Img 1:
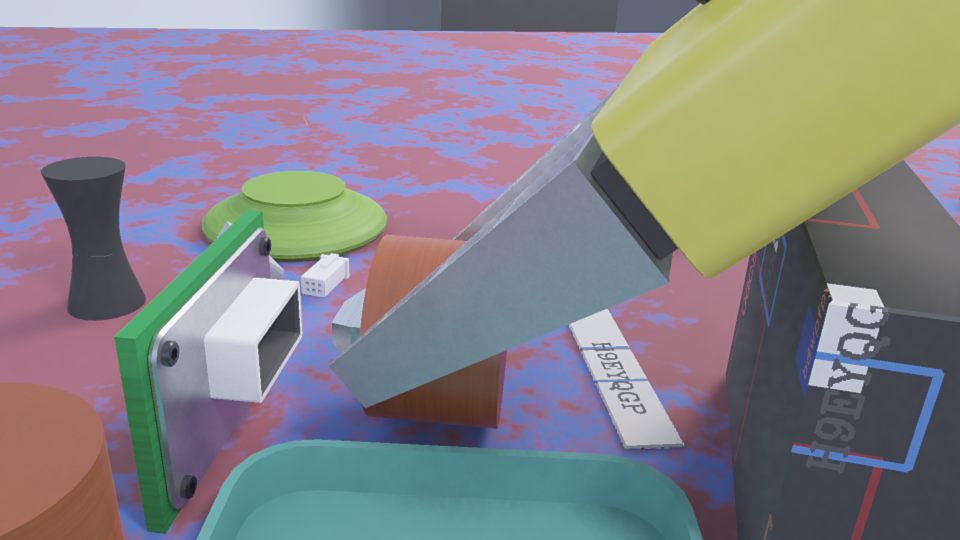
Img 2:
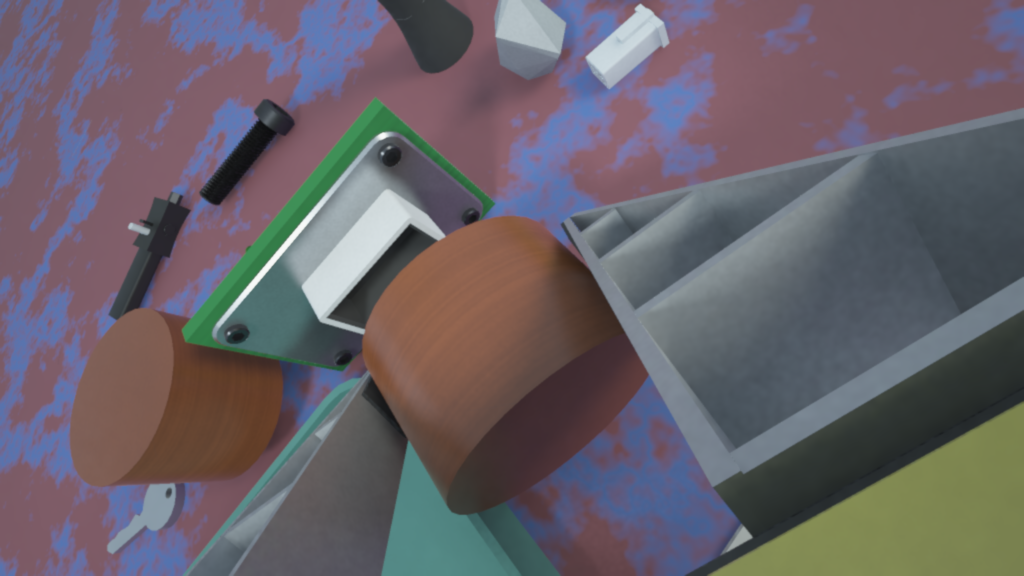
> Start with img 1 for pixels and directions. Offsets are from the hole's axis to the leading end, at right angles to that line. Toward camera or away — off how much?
10 mm away from the camera.

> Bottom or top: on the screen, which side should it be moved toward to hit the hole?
bottom

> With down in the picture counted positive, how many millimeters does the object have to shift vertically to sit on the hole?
6 mm
